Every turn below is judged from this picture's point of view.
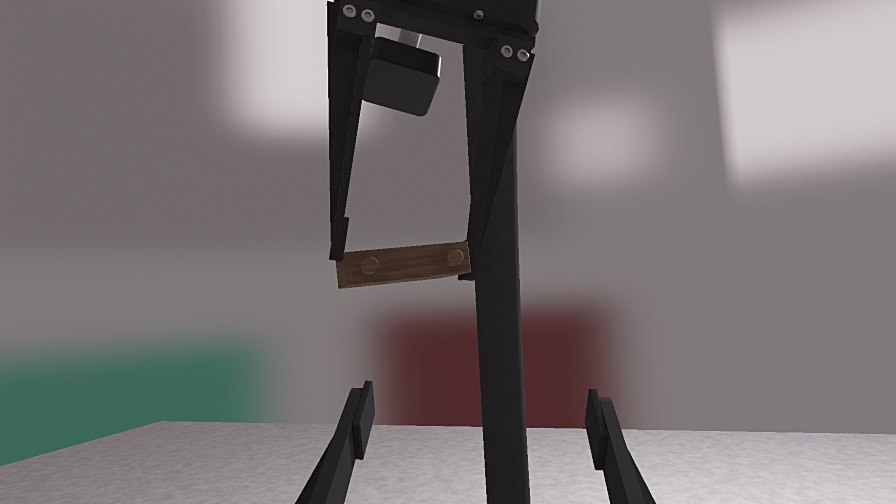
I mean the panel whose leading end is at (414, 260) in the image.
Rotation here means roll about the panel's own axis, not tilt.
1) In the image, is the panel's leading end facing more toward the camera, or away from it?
toward

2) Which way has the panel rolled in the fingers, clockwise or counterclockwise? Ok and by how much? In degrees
counterclockwise, 14°
